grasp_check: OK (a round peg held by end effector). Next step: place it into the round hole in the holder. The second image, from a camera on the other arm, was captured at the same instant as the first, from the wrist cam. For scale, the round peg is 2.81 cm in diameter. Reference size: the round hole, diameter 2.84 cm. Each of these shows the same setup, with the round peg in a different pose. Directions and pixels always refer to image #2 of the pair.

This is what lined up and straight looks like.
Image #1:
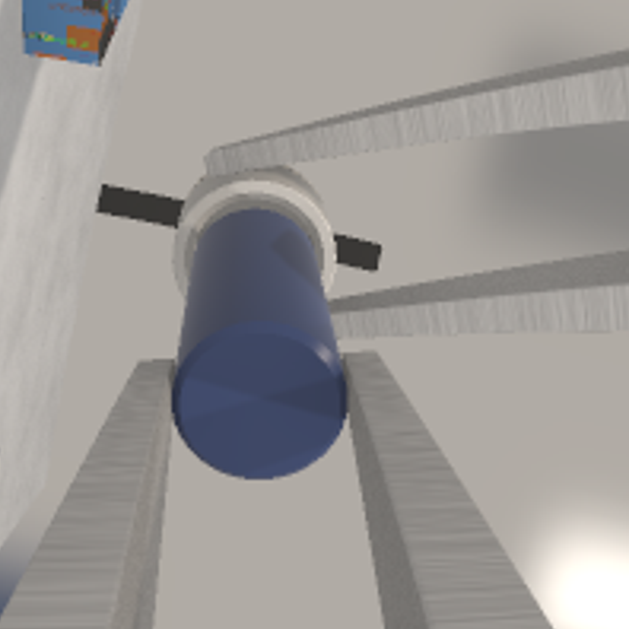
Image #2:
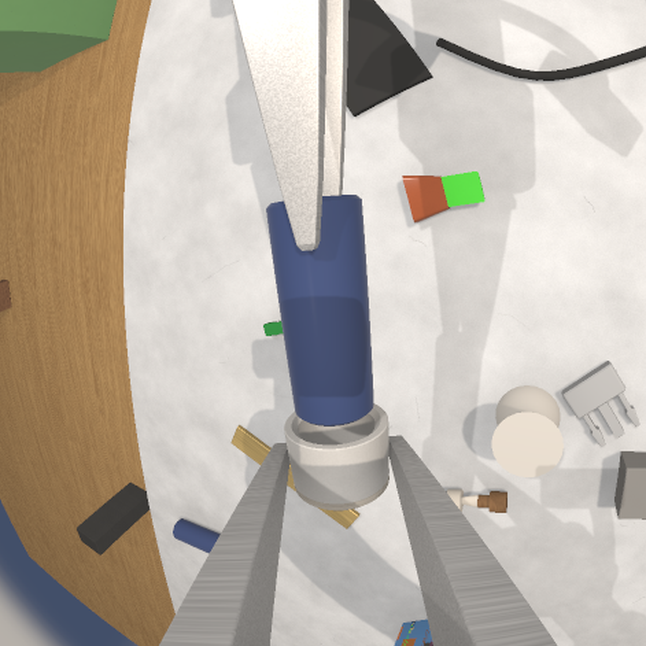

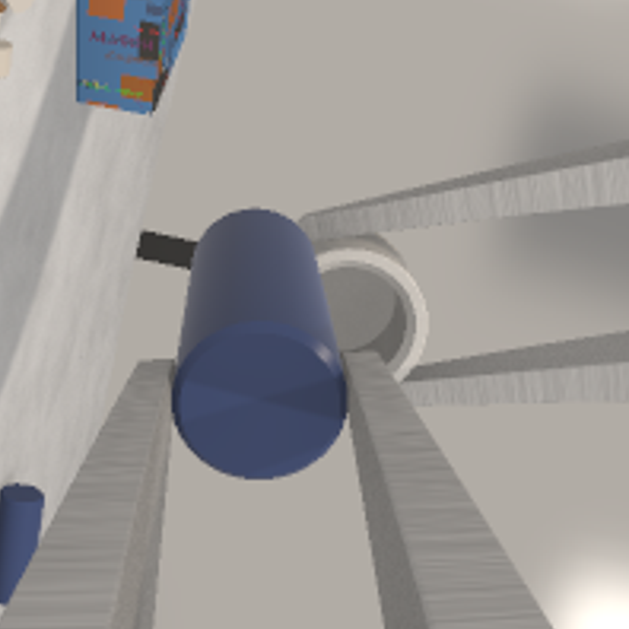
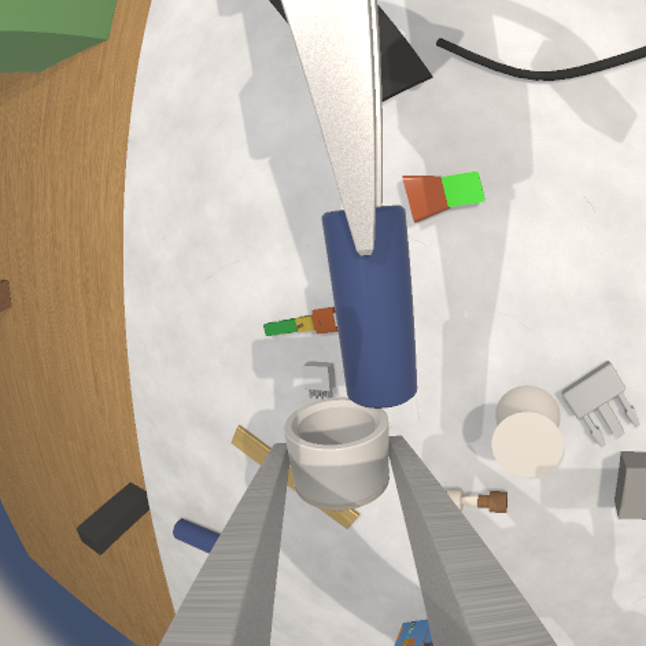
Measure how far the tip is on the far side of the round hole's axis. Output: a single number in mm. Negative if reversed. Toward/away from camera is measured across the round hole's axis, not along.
19
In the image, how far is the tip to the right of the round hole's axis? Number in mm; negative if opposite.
18
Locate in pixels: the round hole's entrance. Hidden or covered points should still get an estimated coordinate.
[335, 420]

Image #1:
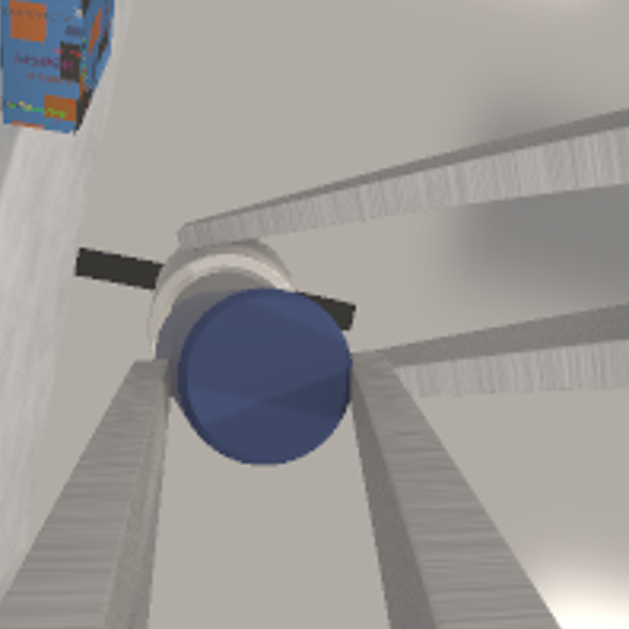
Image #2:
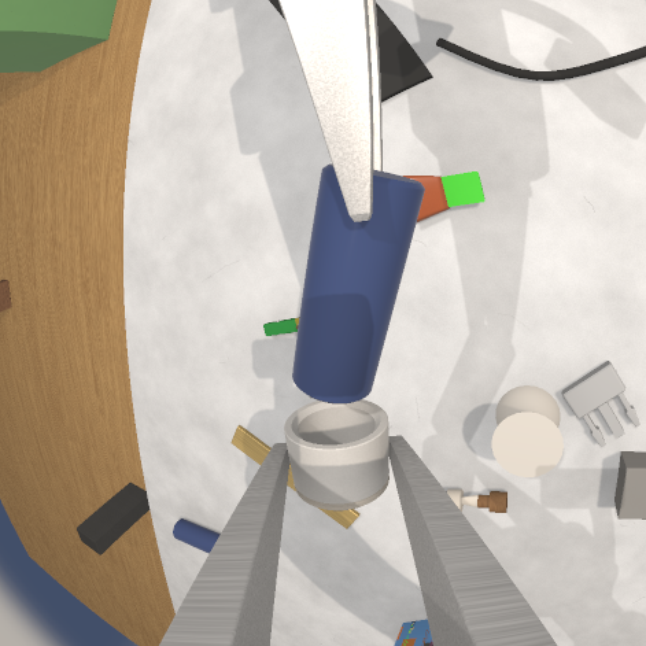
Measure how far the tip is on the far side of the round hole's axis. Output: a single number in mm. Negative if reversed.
2
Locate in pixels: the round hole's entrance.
[335, 420]

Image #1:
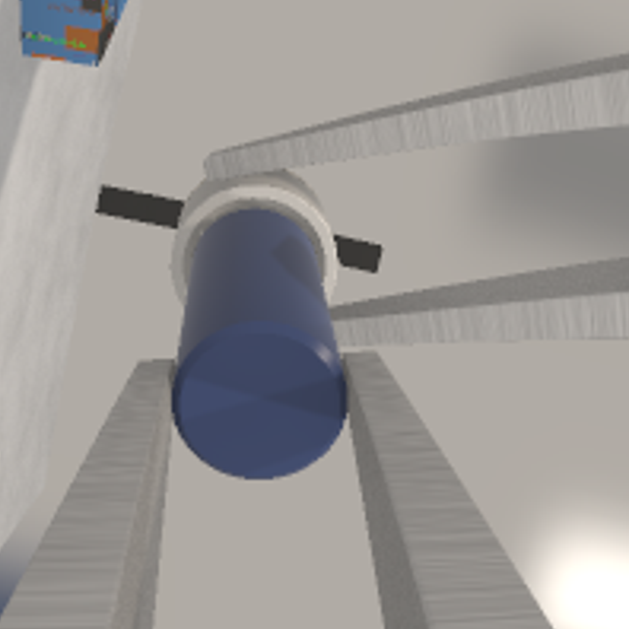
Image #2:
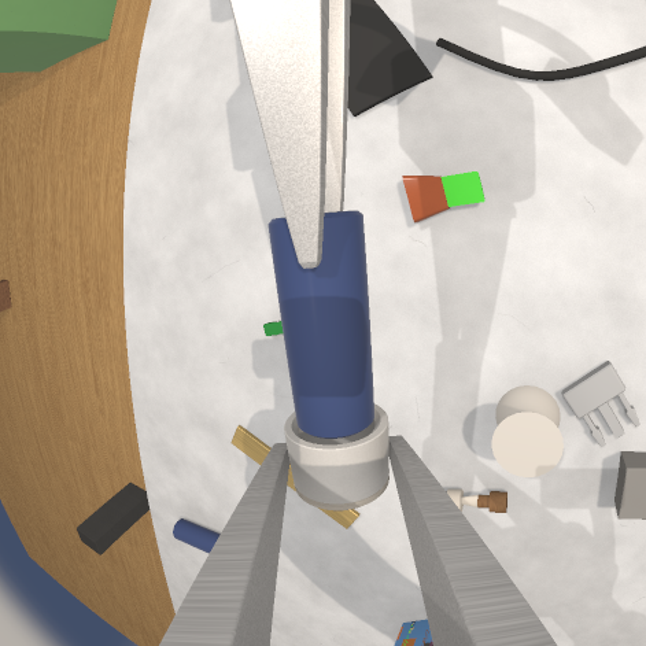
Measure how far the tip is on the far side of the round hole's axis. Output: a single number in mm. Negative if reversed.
0
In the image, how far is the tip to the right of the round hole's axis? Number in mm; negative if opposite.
0
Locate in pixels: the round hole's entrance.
[335, 420]

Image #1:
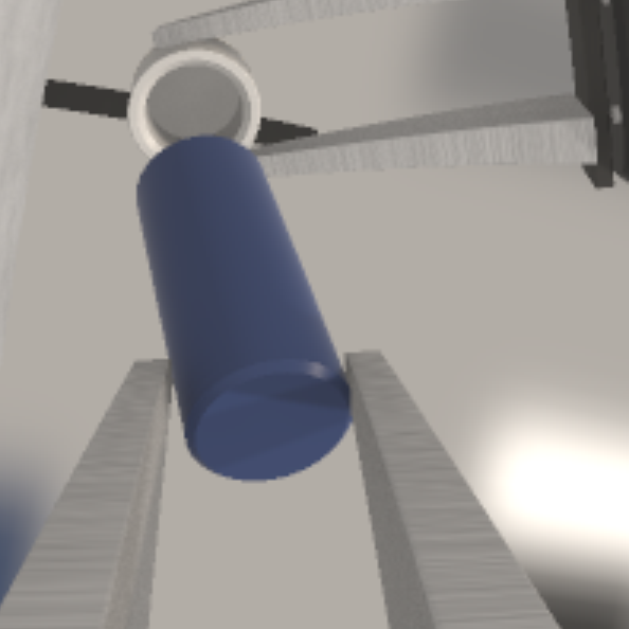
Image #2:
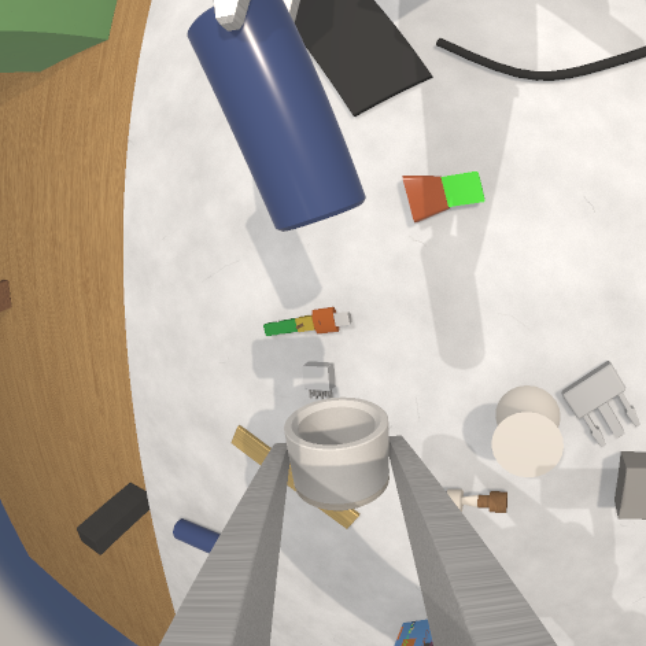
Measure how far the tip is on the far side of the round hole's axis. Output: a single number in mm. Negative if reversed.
0
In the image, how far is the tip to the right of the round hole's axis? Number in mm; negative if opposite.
2
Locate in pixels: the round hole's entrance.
[335, 420]

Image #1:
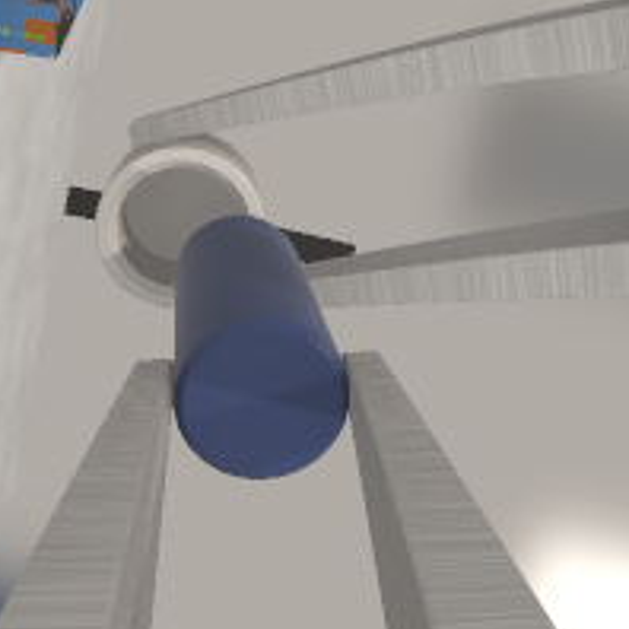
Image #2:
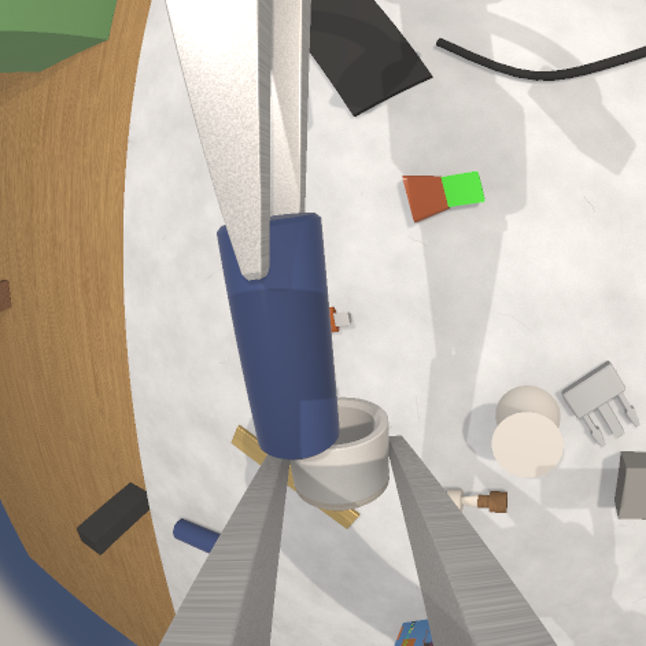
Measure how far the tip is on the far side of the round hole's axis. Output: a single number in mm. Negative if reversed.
-10
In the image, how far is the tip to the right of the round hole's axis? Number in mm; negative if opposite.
-14
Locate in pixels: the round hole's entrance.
[335, 420]
